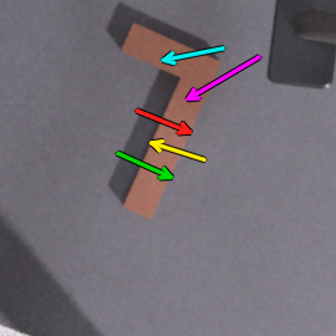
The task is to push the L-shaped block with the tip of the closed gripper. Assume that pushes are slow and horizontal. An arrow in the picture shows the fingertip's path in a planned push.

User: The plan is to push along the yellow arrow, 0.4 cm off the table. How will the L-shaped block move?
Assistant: It slides, and turns clockwise by about 20° (seen from above).
